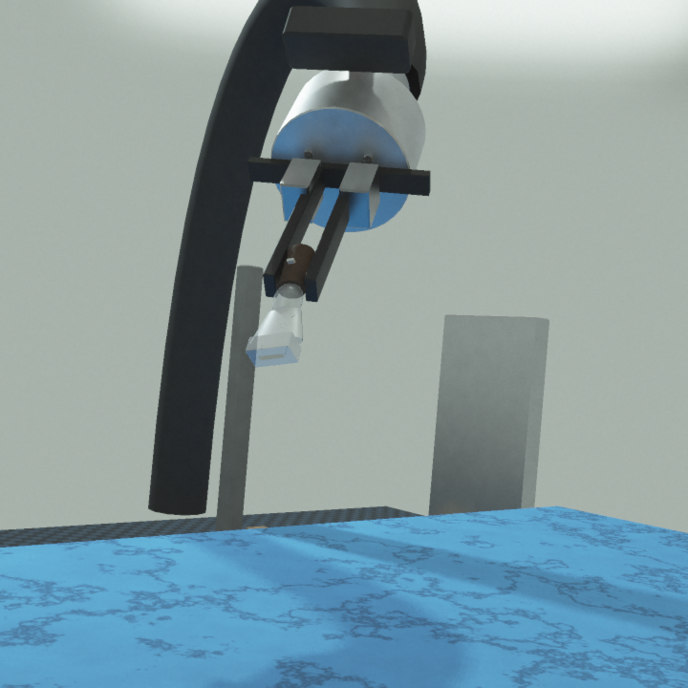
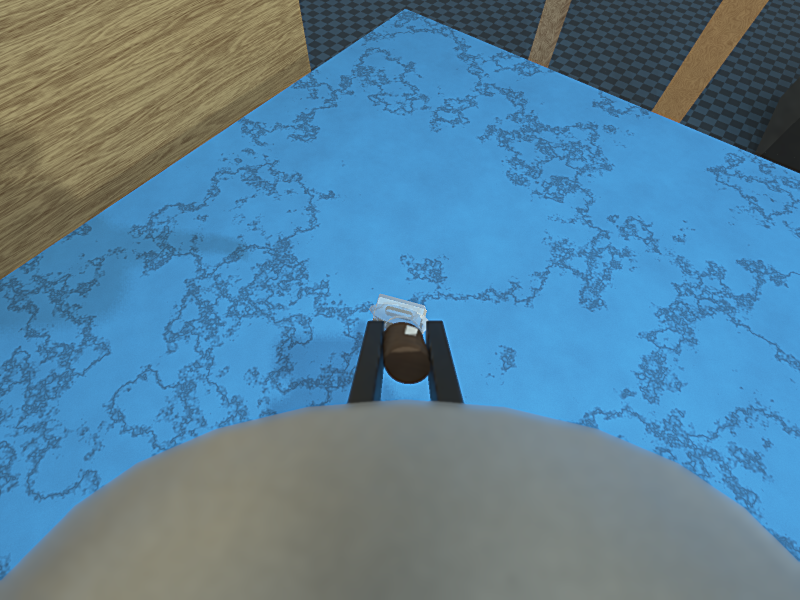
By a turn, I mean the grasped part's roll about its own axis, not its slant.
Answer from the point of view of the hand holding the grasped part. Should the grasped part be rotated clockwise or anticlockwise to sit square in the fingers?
Anticlockwise
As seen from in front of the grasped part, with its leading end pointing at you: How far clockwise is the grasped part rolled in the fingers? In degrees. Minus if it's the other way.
-16
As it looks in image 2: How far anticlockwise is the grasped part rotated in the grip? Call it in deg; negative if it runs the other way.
-16
